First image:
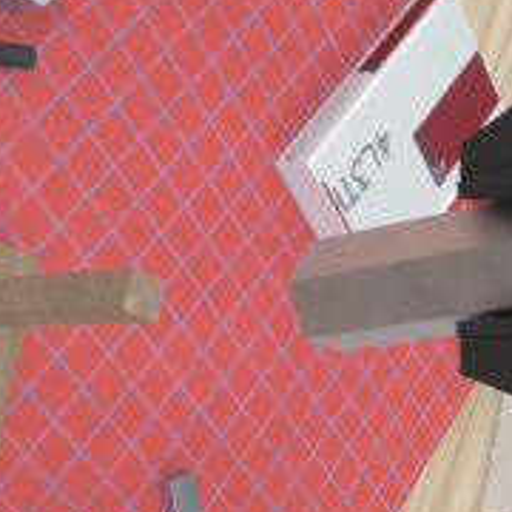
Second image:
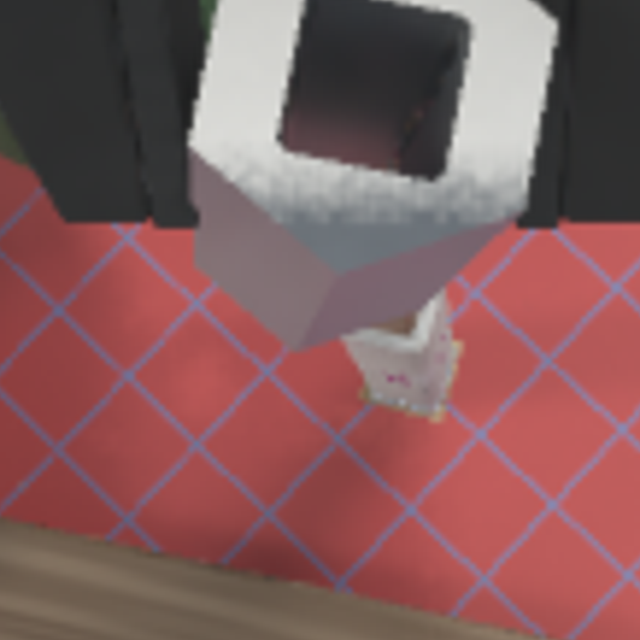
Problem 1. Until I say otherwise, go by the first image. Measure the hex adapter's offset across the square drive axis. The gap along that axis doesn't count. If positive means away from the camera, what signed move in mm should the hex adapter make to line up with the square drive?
-4.5 mm

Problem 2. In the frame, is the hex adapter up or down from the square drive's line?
It's down from the line in the frame.

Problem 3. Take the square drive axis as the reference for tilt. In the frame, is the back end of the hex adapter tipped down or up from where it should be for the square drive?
up

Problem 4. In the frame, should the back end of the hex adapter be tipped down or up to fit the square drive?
down

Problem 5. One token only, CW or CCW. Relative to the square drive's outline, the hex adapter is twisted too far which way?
CCW
